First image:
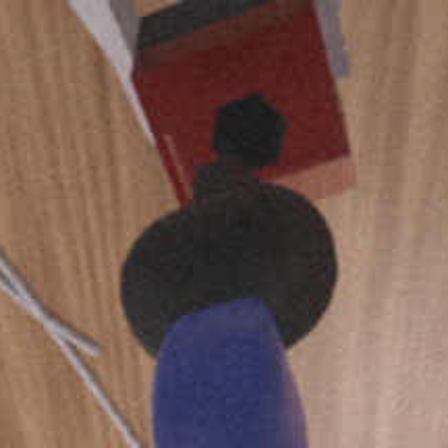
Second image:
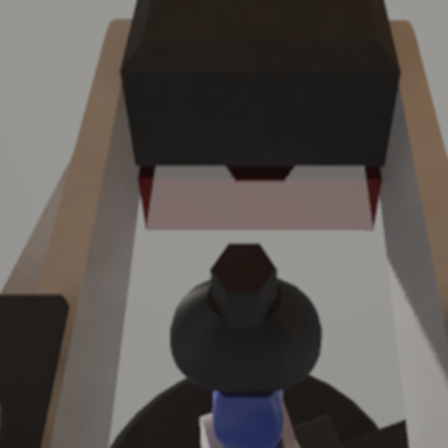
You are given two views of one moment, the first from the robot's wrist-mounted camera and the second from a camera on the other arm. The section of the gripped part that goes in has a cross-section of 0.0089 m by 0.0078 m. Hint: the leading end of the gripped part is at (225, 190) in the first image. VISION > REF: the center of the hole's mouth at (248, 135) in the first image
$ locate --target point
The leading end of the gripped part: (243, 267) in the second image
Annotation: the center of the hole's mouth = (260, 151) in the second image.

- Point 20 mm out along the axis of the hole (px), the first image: (250, 208)
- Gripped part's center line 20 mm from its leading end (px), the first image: (228, 286)
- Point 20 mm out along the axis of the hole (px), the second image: (259, 251)
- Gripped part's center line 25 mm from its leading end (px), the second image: (246, 355)
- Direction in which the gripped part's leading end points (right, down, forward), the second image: [0.00, -0.75, -0.67]
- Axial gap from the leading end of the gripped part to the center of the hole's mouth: 19.6 mm
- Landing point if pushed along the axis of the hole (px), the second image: (241, 168)
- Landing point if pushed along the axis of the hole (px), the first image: (226, 119)
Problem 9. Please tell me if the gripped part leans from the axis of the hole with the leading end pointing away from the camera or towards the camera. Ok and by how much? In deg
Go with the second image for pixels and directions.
2 degrees towards
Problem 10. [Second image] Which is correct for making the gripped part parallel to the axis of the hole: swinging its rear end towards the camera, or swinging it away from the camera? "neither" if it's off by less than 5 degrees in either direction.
neither
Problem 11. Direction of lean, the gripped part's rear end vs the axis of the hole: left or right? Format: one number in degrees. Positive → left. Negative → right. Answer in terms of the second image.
0
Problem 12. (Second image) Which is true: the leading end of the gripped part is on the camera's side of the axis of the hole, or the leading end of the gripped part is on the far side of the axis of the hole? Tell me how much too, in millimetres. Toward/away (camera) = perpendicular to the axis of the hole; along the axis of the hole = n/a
2.7 mm to the camera's side
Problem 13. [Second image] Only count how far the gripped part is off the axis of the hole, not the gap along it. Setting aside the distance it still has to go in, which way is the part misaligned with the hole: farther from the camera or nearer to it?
Nearer
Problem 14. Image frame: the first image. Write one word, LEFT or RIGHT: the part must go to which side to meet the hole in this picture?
RIGHT
